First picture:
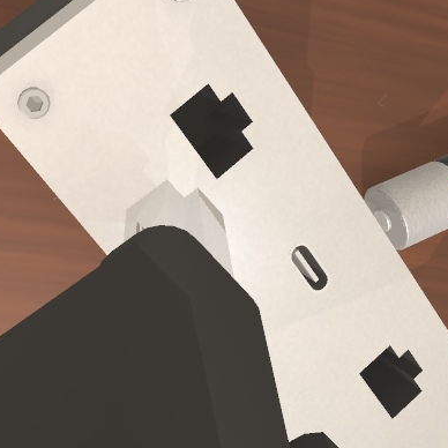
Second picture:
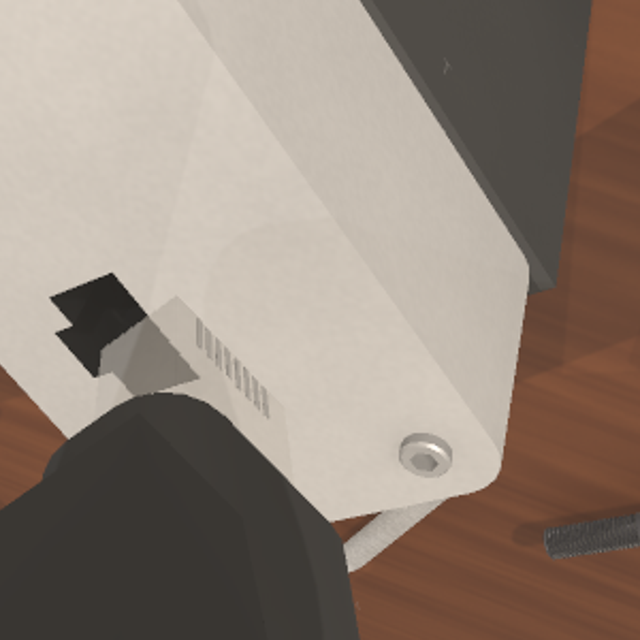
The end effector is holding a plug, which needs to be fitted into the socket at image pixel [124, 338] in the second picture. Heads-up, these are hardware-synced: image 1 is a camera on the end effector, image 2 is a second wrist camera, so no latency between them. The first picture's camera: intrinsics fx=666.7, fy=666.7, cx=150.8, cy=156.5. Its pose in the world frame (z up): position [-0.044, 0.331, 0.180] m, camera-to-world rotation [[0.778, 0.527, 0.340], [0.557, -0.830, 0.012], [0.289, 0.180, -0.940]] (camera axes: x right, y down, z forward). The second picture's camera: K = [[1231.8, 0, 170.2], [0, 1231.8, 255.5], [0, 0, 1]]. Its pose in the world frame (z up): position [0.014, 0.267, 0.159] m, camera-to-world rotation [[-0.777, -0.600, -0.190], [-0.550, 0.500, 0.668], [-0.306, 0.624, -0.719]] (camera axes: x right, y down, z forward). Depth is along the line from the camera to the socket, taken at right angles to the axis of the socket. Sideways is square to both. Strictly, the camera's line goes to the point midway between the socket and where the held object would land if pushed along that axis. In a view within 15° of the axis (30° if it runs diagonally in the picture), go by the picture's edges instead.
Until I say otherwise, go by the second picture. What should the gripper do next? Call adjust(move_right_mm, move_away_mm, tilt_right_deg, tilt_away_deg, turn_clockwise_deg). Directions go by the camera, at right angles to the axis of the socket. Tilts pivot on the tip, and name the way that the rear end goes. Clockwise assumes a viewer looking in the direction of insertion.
adjust(-5.9, 12.2, -12, 19, 5)
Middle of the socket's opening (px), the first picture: [212, 132]
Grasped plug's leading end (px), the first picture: [176, 224]
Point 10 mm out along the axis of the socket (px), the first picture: [241, 143]
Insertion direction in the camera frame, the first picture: [-0.29, -0.18, 0.94]
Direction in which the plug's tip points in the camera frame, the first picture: [0.01, -0.42, 0.91]
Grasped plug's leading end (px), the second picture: [194, 377]
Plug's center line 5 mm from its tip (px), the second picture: [194, 419]
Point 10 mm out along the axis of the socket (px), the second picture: [80, 426]
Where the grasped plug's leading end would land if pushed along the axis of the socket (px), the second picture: [238, 271]
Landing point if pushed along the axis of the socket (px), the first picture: [150, 202]
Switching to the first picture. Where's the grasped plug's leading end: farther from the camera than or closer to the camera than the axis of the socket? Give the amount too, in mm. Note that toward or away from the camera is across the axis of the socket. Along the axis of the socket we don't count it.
3 mm closer
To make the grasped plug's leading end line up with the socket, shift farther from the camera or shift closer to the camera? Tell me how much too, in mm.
3 mm farther
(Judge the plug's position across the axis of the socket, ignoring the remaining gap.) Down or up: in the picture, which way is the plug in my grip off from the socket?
down
